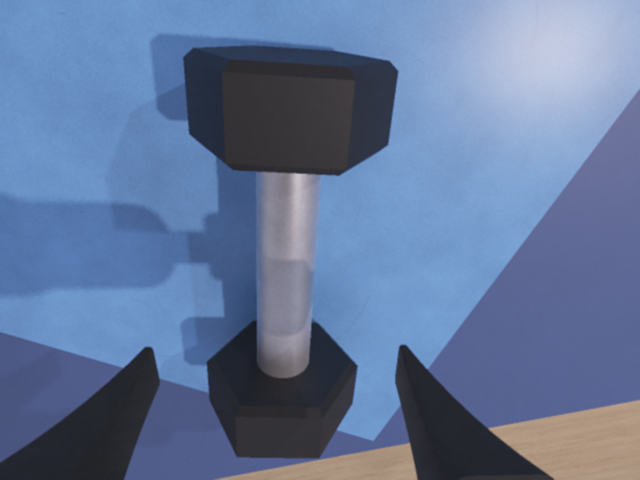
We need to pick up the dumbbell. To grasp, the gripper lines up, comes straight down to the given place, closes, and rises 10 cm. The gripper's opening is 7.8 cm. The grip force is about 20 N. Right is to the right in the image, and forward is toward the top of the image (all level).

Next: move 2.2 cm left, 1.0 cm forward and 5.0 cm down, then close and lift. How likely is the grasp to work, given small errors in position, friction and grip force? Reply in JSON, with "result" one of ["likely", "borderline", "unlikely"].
{"result": "likely"}

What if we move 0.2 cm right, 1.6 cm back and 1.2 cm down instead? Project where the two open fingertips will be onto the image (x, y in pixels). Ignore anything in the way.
[180, 374] and [392, 372]

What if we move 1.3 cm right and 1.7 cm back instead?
[205, 401] and [431, 398]

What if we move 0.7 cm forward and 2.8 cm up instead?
[119, 424] and [418, 419]

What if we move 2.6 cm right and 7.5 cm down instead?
[258, 250] and [420, 250]

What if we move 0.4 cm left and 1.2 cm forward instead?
[138, 336] and [388, 334]

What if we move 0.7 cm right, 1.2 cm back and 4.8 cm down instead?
[211, 305] and [390, 304]

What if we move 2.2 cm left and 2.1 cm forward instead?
[70, 314] and [330, 313]
